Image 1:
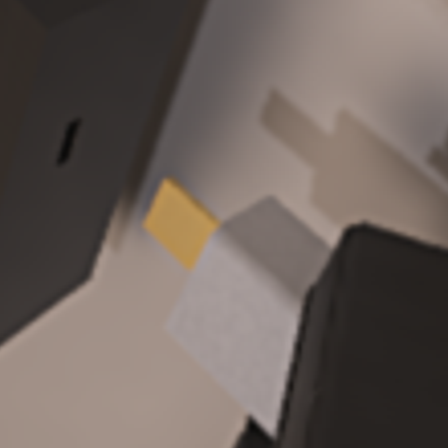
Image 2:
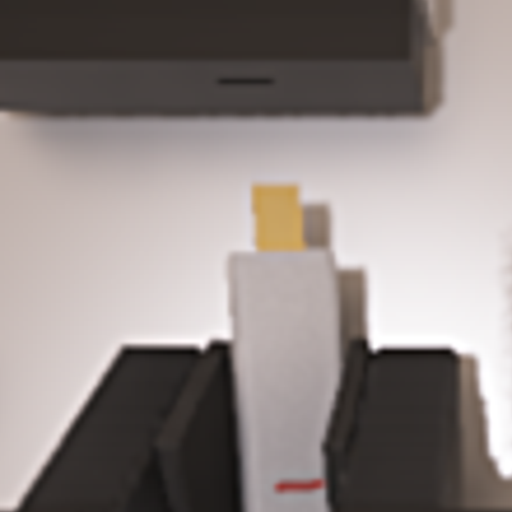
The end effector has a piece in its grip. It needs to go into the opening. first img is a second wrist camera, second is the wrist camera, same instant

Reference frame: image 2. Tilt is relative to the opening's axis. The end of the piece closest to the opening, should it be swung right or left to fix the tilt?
It should be swung right.
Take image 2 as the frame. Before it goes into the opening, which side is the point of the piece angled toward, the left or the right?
It's angled toward the left.
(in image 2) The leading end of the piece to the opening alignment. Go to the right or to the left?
left
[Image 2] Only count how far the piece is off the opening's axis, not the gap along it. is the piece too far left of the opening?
no
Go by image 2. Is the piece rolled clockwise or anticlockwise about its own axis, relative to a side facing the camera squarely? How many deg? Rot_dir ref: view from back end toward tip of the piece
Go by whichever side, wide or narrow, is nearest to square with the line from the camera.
Hard to tell from this view: probably between 37° clockwise and 8° anticlockwise. I'd look again from closer, or from another side.
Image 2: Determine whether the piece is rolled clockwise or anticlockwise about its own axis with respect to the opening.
clockwise
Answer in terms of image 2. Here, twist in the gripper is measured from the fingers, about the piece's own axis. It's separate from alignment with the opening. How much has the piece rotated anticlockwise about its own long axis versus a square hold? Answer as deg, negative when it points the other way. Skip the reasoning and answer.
-16
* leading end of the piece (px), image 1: (156, 200)
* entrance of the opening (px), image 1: (69, 141)
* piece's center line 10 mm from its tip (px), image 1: (233, 272)
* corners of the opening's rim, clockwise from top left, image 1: (69, 124), (82, 116), (69, 158), (56, 166)
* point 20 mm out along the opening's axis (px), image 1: (207, 287)
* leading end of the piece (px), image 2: (275, 184)
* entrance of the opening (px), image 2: (245, 81)
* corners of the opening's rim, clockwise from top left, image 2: (216, 79), (271, 79), (274, 83), (219, 83)
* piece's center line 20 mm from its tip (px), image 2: (287, 359)
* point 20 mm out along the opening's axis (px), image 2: (245, 257)
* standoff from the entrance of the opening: 12 mm
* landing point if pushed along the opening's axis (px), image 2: (275, 81)
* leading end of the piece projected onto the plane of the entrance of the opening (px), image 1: (77, 118)
